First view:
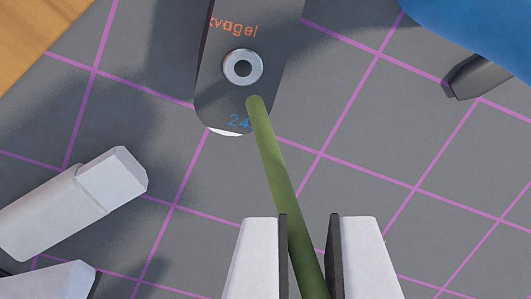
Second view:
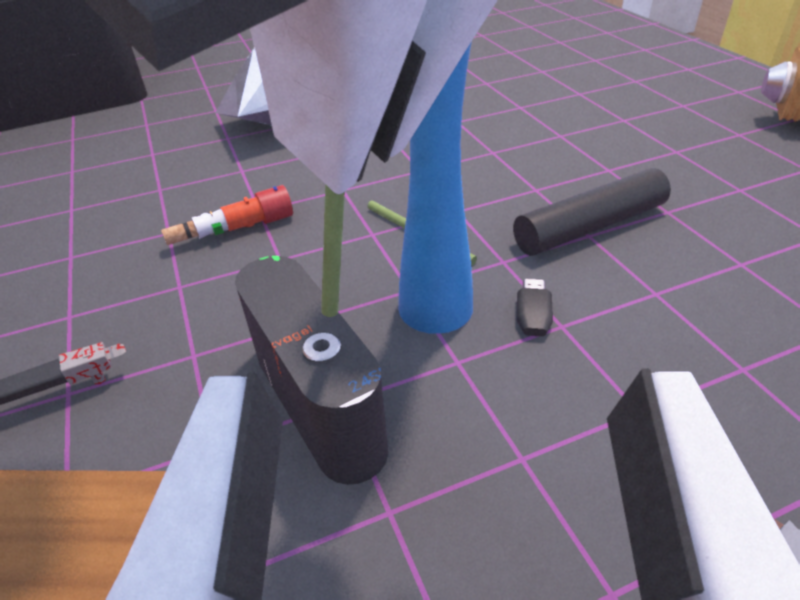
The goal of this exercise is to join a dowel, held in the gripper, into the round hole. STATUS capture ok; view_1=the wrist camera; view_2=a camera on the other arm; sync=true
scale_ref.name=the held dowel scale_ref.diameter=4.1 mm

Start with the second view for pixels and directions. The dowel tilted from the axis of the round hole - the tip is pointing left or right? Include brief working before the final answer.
Tip at (329, 311)
30 mm back along its center line: (334, 206)
If it were straight, that would be at (312, 207)
The difference has a component of 21.6 px right
At about 4.74 px/mm, that's 21.6 / 4.74 = 4.6 mm
Its tail end leans asin(4.6 / 30) = 9° that way, so its tip points left
Answer: Left
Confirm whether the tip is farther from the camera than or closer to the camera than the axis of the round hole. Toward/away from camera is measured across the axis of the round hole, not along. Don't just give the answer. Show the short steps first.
The second view: tip at (329, 311), round hole at (321, 345)
The first view: tip at (254, 102), round hole at (243, 68)
Let g be the gap along the axis, d the offset away from the second view's camera, and s the offset to the right in the second view
s ≈ 3.6 mm
In the second view it looks 7.8 mm out along the axis: 0.71 g + 0.71 d - 0.01 s = 7.8
In the first view it looks 7.9 mm out along the axis: 0.37 g - 0.73 d + 0.57 s = 7.9
Solving: g = 12.6 mm, d = -1.6 mm
Answer: Closer
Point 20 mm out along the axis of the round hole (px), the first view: (245, 103)
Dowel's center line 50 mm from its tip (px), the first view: (306, 267)
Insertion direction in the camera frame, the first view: [-0.07, -0.52, 0.85]
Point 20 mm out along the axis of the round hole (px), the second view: (310, 287)
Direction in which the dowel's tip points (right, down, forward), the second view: [-0.11, 0.75, 0.66]
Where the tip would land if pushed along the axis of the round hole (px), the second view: (335, 347)
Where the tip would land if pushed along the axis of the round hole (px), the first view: (251, 80)
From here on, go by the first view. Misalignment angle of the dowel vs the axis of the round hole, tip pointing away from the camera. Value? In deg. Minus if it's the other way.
-6
